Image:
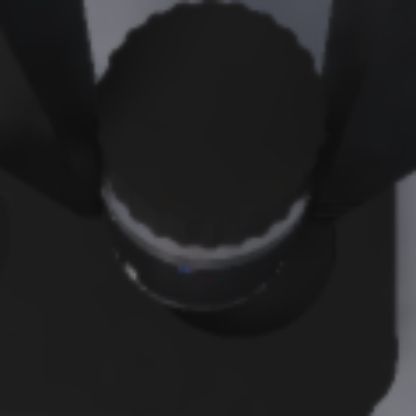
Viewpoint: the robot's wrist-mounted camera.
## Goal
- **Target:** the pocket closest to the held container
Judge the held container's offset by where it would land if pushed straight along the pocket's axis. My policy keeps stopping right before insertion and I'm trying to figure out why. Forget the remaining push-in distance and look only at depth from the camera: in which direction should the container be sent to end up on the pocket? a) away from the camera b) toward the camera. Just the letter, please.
a

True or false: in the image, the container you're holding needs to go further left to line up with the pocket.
False

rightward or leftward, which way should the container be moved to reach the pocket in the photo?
rightward

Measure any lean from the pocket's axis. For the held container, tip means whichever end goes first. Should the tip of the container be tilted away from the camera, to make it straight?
No
